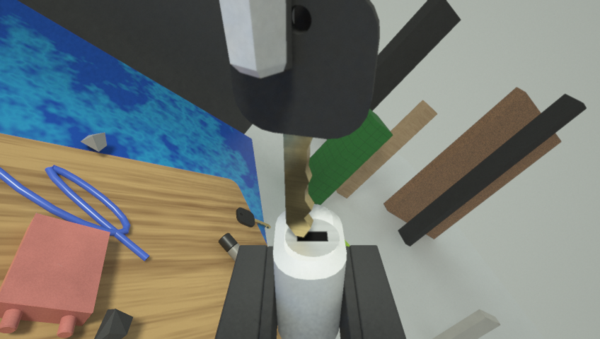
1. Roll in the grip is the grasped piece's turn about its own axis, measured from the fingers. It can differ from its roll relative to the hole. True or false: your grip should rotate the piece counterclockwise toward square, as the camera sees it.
False
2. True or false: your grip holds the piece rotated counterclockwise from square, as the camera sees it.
True
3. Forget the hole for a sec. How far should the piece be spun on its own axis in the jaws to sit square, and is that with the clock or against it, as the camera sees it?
26.4 degrees with the clock
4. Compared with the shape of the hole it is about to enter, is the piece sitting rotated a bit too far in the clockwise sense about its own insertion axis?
Yes
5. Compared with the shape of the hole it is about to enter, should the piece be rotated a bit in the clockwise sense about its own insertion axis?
No
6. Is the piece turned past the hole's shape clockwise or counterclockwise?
clockwise
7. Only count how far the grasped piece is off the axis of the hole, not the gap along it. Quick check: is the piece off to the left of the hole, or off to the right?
It's off to the left.
